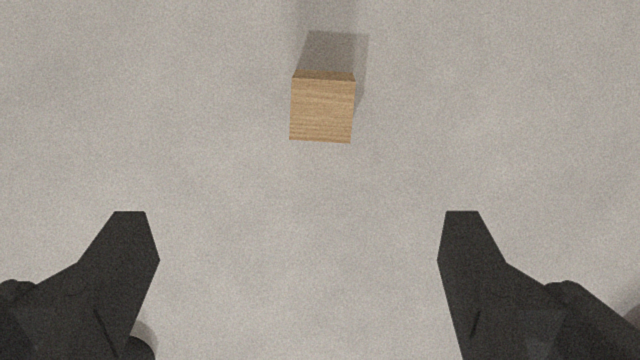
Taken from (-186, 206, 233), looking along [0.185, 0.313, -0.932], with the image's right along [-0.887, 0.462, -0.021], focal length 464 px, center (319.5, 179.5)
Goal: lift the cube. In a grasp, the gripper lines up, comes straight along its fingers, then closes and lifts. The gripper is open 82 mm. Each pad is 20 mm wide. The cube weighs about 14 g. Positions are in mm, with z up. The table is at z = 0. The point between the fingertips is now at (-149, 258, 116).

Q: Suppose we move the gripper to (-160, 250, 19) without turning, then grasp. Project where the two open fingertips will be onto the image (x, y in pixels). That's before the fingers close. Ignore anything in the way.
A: (237, 115) and (411, 114)

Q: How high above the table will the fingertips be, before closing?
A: 19 mm

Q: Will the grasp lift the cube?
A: Yes.

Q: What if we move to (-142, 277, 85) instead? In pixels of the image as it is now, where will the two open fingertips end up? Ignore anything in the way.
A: (198, 243) and (425, 243)

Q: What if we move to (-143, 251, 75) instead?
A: (171, 174) and (395, 173)

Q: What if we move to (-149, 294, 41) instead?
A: (256, 221) and (434, 221)

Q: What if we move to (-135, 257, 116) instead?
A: (112, 253) and (394, 253)

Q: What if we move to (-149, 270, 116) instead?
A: (176, 269) and (456, 269)

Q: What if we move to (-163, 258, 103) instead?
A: (205, 198) and (474, 198)

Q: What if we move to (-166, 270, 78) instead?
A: (250, 194) and (476, 193)

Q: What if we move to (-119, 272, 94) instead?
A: (128, 271) and (361, 271)
